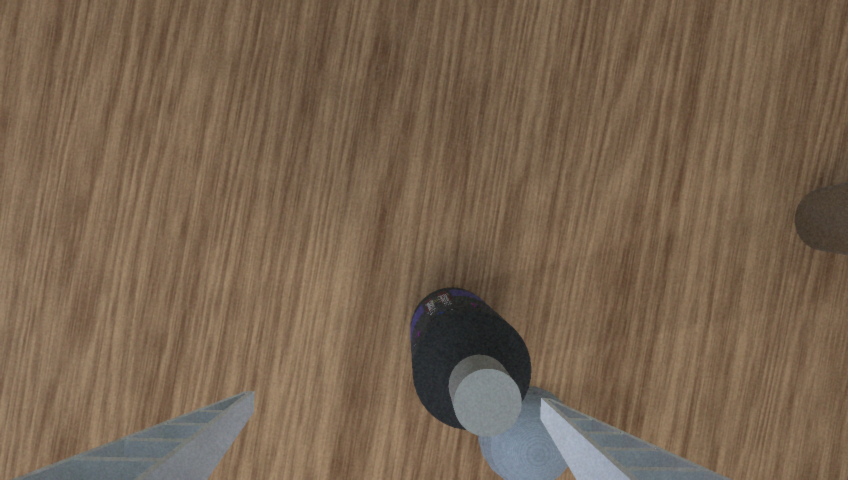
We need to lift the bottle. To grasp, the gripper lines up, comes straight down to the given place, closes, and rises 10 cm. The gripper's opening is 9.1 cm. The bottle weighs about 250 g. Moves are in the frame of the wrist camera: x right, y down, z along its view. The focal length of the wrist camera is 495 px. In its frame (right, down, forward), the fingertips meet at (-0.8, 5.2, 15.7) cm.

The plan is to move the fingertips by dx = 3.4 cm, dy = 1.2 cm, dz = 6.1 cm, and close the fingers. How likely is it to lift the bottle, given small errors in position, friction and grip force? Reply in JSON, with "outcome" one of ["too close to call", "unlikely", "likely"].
{"outcome": "likely"}
